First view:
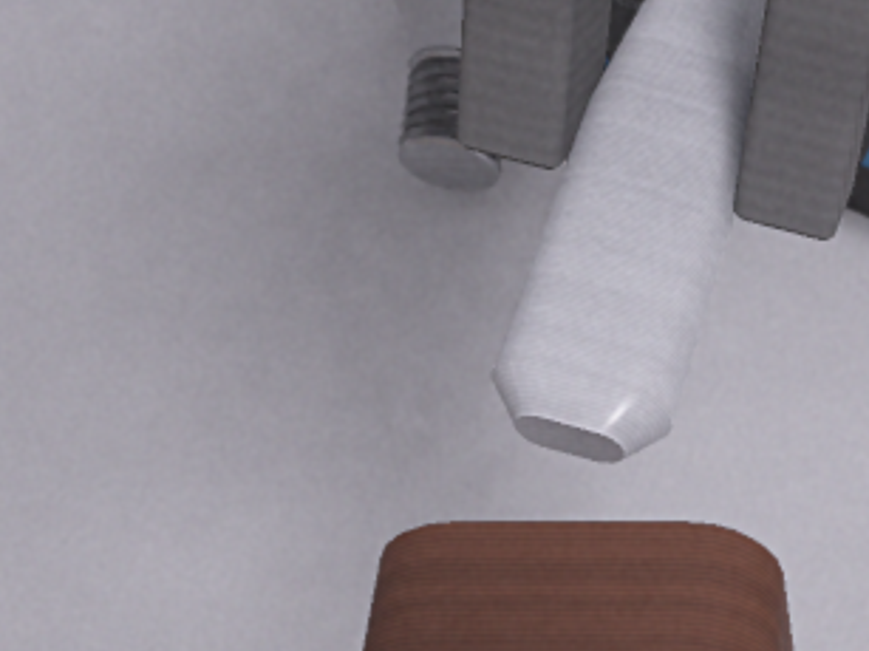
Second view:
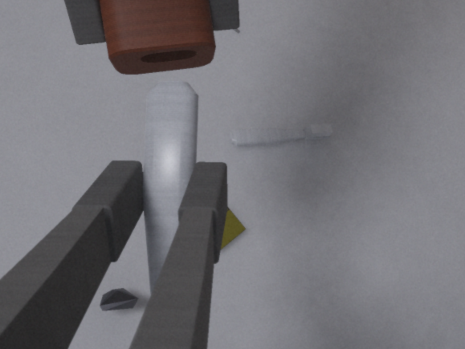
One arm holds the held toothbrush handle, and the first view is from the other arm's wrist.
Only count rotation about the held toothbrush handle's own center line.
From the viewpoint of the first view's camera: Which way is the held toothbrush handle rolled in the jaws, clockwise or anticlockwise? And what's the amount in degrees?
clockwise, 3°

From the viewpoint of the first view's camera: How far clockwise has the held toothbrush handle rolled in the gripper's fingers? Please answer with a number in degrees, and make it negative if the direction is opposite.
3

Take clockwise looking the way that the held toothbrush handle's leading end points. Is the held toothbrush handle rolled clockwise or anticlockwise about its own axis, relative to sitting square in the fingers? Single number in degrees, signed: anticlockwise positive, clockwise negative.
3
